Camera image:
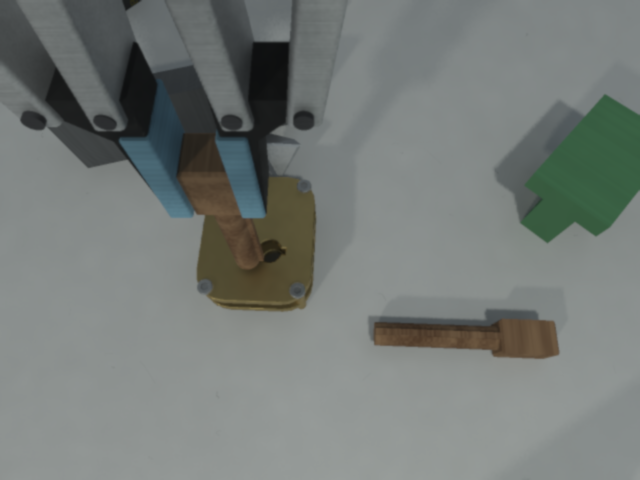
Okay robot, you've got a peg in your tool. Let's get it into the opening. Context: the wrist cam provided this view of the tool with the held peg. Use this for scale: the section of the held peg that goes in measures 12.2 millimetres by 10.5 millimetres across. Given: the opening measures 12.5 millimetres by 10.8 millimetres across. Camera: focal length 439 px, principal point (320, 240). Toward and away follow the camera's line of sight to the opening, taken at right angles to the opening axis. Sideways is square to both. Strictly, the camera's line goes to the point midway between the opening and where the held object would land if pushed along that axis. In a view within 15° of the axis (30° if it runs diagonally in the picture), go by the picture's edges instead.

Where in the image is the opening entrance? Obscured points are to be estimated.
(269, 250)

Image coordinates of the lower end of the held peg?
(247, 258)

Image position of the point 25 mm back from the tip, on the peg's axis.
(238, 234)

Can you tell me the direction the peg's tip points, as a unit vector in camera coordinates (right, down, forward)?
[0.00, 0.41, 0.91]

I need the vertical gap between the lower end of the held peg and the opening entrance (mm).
2.6

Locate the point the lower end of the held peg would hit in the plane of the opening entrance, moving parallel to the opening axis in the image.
(248, 260)

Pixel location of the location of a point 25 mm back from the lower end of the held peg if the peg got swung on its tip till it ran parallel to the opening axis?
(236, 237)

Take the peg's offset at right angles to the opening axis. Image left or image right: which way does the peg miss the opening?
Image left

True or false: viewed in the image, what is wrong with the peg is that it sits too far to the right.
False

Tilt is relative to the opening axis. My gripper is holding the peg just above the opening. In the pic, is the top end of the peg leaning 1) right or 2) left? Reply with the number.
1

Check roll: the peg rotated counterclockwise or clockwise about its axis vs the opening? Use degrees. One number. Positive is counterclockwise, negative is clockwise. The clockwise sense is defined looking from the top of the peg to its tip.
3

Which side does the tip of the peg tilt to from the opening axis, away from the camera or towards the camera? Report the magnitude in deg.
2 deg towards

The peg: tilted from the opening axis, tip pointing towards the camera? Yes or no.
Yes
